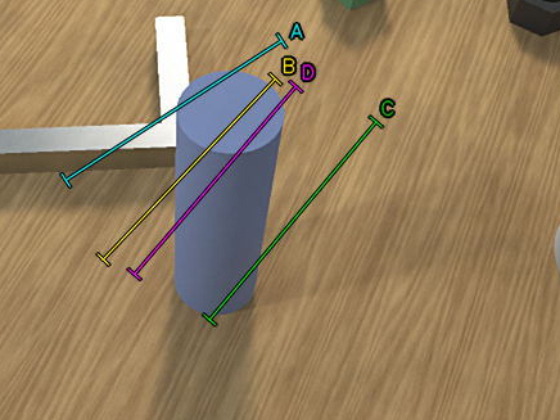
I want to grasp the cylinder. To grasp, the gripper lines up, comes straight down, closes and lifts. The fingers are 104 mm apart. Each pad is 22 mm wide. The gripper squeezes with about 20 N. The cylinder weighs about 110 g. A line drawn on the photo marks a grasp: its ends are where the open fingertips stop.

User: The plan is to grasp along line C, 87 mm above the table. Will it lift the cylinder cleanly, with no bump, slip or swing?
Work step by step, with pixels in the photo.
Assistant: Open fingertips: (209, 319) and (376, 121)
Way in: clear.
Between the pads: nothing. They close 5 mm to the side of it.
Answer: No.
